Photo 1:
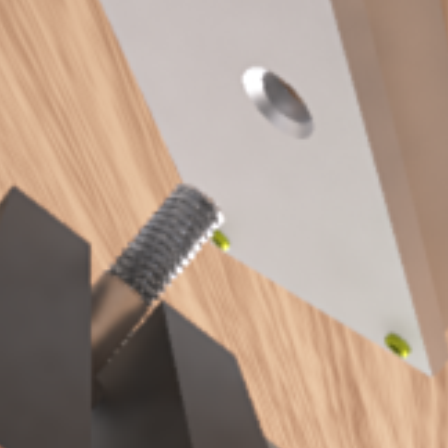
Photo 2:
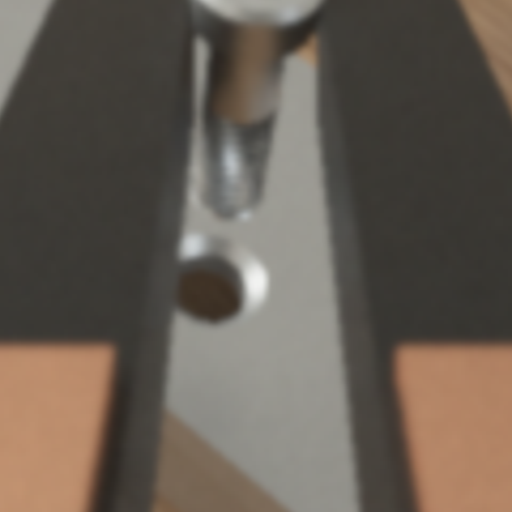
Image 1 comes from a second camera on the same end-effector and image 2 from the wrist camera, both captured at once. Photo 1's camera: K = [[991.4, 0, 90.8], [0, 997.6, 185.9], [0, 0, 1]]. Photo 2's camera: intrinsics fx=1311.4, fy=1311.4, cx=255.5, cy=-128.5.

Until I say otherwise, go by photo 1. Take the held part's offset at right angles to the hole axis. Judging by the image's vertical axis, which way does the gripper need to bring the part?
Up
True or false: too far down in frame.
True
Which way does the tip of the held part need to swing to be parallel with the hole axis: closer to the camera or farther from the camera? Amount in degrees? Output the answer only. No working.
closer, 1°
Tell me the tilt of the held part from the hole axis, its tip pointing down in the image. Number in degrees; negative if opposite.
-7
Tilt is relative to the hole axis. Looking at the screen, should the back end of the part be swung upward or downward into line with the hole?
upward
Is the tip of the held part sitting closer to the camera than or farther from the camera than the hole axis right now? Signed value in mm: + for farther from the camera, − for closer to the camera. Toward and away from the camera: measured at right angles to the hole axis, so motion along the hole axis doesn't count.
-2.3
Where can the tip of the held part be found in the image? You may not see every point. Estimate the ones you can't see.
[200, 202]
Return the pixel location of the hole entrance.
[278, 103]
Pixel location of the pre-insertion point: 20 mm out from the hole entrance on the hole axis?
[179, 195]
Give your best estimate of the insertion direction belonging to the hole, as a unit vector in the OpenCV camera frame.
[0.72, -0.64, 0.26]
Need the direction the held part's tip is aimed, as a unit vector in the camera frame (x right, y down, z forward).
[0.64, -0.72, 0.29]
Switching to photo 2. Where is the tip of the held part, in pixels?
[226, 192]
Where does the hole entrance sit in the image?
[212, 279]
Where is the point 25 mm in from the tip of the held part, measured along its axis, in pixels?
[250, 31]
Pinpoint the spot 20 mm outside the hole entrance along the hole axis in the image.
[247, 170]
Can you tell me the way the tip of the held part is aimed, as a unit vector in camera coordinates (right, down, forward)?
[-0.10, 0.77, 0.64]
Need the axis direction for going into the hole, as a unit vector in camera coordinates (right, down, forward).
[-0.21, 0.78, 0.59]
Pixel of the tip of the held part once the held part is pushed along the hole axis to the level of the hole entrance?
[193, 297]
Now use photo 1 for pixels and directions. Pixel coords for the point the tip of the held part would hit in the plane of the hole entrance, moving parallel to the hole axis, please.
[296, 112]
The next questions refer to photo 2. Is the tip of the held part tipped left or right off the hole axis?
right
